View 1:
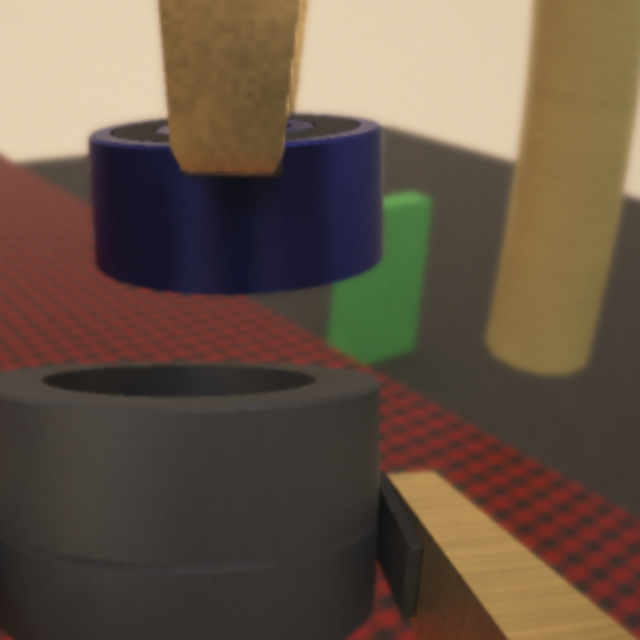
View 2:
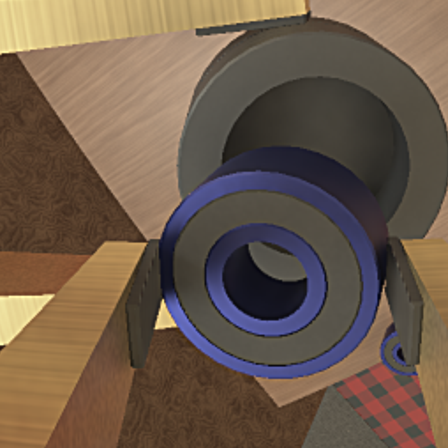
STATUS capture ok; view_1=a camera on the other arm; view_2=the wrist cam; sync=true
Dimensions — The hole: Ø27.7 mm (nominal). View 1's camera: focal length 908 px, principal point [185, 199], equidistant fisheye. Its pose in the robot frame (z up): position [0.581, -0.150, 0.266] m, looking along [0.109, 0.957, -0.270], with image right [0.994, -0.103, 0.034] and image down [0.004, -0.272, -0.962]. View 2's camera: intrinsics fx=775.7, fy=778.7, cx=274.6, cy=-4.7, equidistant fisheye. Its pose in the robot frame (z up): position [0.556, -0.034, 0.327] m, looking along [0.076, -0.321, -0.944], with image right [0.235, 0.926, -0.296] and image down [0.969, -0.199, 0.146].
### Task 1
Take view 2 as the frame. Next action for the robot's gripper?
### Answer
Swing the gripped item's back end 15 degrees to the right and 4 degrees further from the camera, pivoting on its leading end. Shift the gripped item 6.5 mm to the right and 5.1 mm nearer to the camera. Then guide it straight in.
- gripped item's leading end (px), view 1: [239, 253]
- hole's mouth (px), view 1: [178, 379]
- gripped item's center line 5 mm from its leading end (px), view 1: [237, 201]
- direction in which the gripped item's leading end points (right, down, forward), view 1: [0.04, 0.98, 0.19]
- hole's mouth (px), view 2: [316, 170]
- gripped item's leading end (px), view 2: [286, 245]
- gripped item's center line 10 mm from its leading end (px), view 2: [268, 275]
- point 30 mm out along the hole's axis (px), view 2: [344, 248]
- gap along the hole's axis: 12.6 mm
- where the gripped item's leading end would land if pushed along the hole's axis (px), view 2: [280, 213]
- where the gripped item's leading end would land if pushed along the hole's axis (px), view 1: [239, 385]
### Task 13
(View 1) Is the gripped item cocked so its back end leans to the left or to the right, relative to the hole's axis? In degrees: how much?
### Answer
left, 2 degrees
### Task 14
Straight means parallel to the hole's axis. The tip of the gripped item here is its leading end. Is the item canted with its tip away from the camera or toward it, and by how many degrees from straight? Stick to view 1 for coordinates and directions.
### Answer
Tip away from the camera, 16°
